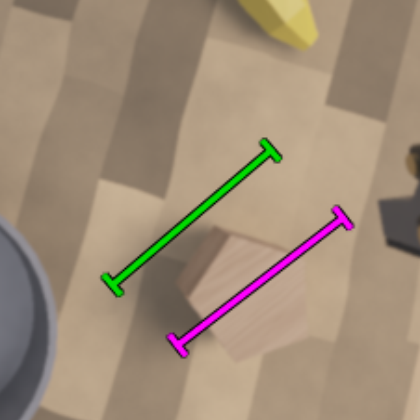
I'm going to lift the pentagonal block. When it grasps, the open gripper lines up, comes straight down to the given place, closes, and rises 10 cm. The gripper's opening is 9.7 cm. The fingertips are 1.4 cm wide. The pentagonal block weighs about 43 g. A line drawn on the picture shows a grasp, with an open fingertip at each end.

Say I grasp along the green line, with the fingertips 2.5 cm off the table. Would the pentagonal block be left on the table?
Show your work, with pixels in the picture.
Open fingertips: [112, 284] and [270, 150]
Way in: clear.
Between the pads: nothing. They close 0.8 cm to the side of it.
Answer: Yes
